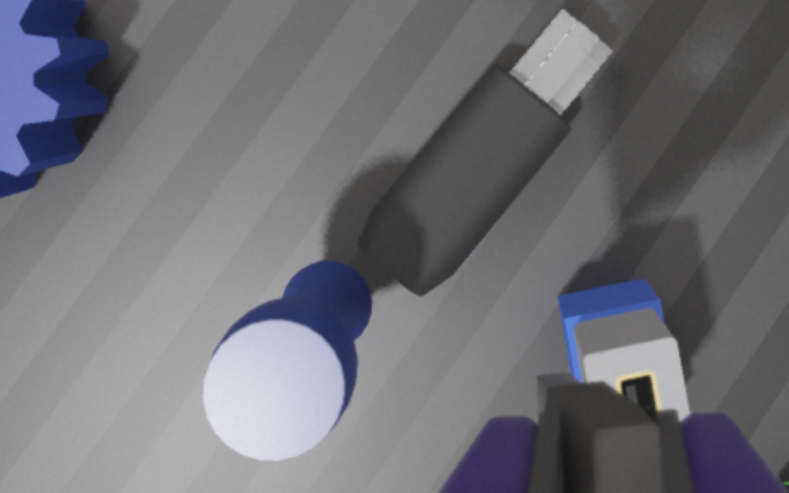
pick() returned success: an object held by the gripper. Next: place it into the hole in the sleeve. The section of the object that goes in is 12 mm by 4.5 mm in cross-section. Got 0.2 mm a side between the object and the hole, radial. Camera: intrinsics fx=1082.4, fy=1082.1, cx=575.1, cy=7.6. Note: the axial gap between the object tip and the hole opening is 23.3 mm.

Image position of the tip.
x=554, y=421
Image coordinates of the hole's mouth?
x=642, y=417
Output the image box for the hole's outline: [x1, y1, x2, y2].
[618, 373, 665, 462]
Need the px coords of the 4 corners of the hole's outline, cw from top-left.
x=618, y=380, x=651, y=373, x=665, y=455, x=633, y=462
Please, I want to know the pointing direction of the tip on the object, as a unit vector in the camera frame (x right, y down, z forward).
[-0.25, 0.13, 0.96]
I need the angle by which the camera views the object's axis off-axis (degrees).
19 degrees
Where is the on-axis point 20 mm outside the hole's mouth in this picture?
x=664, y=467
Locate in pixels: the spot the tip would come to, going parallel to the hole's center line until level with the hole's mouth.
x=544, y=369
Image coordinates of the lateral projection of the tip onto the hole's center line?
x=668, y=477
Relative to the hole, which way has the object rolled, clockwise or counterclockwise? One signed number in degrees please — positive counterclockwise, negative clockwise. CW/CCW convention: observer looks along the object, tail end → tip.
-9
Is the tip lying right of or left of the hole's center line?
left
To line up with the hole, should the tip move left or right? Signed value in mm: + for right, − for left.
11.7
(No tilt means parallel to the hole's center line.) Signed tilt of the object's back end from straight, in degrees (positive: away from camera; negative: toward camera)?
-2°
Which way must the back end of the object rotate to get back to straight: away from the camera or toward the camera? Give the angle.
Away from the camera, 2°
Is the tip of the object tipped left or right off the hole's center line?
left
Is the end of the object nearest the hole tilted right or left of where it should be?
left
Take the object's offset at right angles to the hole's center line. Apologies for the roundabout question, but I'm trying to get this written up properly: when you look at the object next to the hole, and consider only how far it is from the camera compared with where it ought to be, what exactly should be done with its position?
Move it farther from the camera
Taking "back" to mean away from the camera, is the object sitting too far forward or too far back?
too far forward
